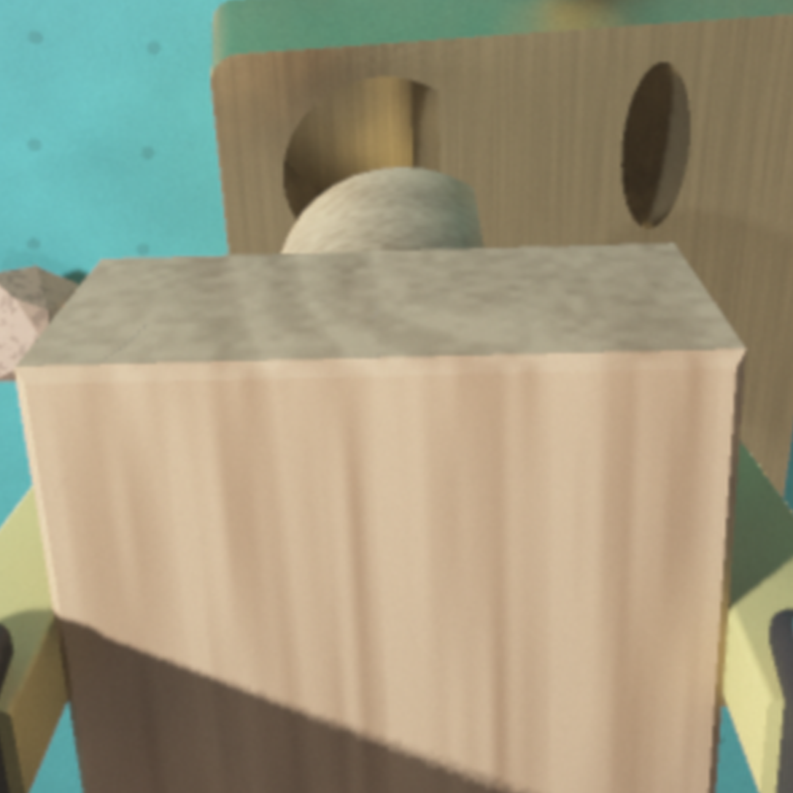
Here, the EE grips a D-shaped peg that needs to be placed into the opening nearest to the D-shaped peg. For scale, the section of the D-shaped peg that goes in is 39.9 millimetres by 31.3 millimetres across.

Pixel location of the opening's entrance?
(382, 172)
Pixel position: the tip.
(403, 288)
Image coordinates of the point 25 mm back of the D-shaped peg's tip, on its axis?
(400, 361)
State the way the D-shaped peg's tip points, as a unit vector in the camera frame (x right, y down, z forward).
[0.02, -0.29, 0.96]
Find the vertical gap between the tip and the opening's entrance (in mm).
53.3
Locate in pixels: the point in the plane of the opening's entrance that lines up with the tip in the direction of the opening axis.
(361, 163)
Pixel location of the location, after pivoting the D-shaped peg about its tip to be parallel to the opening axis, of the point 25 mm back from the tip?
(433, 377)
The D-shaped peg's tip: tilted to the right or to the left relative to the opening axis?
right
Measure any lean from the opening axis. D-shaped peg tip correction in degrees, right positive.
-8
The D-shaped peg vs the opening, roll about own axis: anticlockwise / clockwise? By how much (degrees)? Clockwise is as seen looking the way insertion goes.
0 degrees
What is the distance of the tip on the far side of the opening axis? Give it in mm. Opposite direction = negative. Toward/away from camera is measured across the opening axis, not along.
-3.6
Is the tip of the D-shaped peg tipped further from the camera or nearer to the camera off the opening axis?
further
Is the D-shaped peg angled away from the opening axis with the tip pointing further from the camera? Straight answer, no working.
yes
